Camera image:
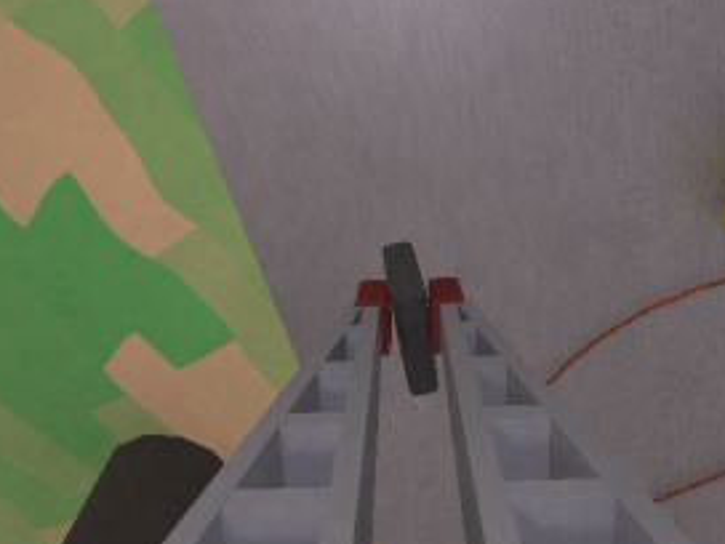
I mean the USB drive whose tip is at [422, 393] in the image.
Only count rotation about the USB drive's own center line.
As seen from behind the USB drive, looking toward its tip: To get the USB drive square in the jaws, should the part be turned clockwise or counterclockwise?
clockwise

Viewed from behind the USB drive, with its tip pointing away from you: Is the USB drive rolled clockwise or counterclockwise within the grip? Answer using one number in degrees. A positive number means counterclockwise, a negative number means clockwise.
9
